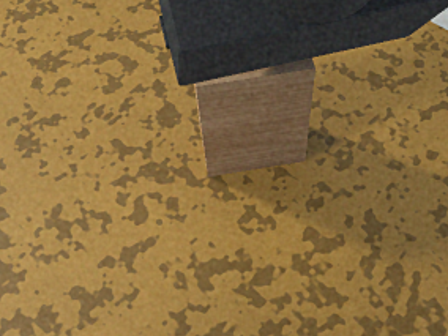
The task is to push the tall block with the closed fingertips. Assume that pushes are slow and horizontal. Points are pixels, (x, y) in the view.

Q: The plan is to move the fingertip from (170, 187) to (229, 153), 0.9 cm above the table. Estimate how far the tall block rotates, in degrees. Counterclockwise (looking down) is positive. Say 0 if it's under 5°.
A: 0
